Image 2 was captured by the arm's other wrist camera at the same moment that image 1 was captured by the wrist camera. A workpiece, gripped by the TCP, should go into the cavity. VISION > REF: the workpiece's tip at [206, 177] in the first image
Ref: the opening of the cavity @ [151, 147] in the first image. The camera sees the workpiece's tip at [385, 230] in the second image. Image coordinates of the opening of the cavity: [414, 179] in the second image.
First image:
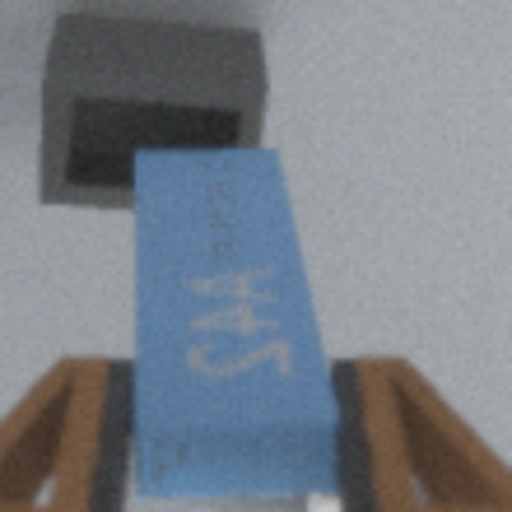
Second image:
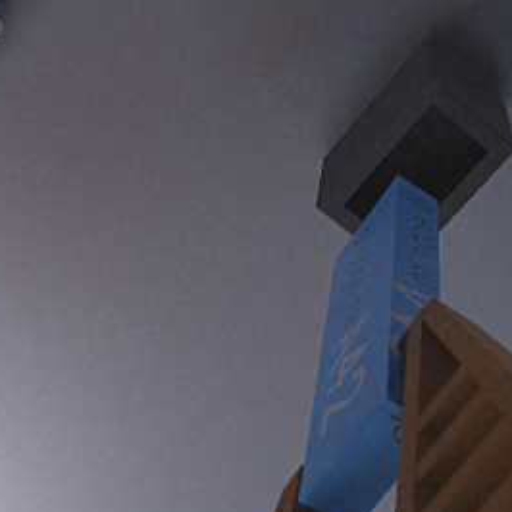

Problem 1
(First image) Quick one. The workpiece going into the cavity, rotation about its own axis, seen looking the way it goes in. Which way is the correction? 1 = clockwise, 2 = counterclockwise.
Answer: 1

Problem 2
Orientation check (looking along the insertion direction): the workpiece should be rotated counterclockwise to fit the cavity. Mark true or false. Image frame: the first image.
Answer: False

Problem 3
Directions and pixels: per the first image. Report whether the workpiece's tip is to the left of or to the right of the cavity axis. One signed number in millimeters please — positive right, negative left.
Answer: 6.4

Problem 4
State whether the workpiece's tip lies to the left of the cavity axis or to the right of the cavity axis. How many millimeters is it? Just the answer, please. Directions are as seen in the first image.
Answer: 6.4 mm right

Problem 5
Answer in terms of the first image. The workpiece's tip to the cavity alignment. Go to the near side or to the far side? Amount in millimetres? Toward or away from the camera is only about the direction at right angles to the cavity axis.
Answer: 0.5 mm to the near side

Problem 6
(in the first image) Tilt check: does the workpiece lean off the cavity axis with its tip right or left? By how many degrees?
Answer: 2° left

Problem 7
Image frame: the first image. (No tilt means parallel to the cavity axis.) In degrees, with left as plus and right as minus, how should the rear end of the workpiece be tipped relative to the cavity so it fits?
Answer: +2°
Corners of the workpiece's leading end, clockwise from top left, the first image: [135, 150], [277, 147], [276, 203], [137, 206]
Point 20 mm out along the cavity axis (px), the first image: [147, 215]
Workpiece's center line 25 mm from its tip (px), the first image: [217, 273]
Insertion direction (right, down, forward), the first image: [-0.03, -0.49, 0.87]
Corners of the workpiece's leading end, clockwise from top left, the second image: [397, 173], [437, 200], [373, 283], [335, 259]
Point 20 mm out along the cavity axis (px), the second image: [416, 230]
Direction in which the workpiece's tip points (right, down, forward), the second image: [0.03, -0.52, 0.85]
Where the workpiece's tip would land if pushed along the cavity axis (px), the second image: [386, 210]
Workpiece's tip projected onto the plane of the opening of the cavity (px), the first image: [206, 152]

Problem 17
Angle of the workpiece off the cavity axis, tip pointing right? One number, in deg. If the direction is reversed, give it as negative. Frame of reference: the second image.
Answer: 1

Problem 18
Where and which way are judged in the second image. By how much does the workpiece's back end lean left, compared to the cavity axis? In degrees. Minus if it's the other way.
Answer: 1
